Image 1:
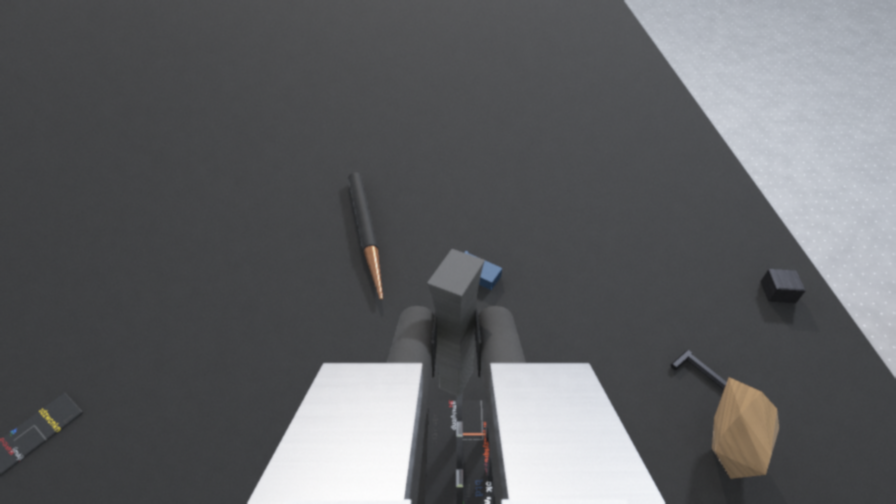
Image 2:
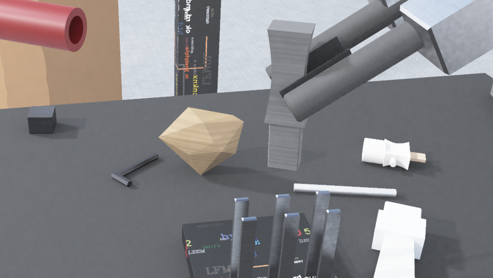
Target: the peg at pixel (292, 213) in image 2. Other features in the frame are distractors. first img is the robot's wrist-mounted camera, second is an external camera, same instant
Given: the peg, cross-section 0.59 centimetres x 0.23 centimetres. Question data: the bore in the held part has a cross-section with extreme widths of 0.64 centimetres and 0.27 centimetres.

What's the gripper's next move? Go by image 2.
Tilt the held part's back end 2 deg right, pivoting on its leading end. Twist it 26 deg counterclockwise, as seen from its back end. Shift the held part 5 mm right and 3 mm to the far side. Then push it straight on.
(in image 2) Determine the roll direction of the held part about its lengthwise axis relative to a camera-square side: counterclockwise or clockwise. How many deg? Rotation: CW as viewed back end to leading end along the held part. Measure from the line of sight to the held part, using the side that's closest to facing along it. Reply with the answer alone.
9 deg clockwise
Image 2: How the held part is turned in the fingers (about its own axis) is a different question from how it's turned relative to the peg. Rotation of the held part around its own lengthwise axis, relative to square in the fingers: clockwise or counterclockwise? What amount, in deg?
26 deg clockwise
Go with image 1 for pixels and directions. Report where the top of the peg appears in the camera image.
(459, 428)
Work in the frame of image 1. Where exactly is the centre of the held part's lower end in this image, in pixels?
(456, 379)
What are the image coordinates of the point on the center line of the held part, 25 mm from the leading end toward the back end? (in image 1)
(456, 336)
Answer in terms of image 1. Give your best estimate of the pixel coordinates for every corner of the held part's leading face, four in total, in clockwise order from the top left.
(453, 362), (473, 371), (459, 397), (438, 388)
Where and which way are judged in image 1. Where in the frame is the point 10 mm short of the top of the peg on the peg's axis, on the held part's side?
(459, 416)
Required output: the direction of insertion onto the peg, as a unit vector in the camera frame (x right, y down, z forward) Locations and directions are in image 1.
[0.00, 0.68, 0.73]
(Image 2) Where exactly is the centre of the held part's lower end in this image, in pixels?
(284, 164)
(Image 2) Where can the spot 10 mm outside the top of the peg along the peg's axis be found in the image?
(294, 193)
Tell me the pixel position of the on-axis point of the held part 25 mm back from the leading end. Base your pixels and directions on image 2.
(287, 105)
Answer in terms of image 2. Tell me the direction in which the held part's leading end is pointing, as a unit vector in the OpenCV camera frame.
[-0.02, 0.87, 0.50]
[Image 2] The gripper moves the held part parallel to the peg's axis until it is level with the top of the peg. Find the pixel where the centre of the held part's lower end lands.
(278, 217)
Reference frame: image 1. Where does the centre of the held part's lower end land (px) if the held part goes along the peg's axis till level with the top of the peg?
(456, 412)
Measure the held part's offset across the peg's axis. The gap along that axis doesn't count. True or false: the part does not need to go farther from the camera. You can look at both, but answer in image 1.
True
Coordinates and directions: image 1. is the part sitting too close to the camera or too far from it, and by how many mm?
too far from the camera, 6 mm
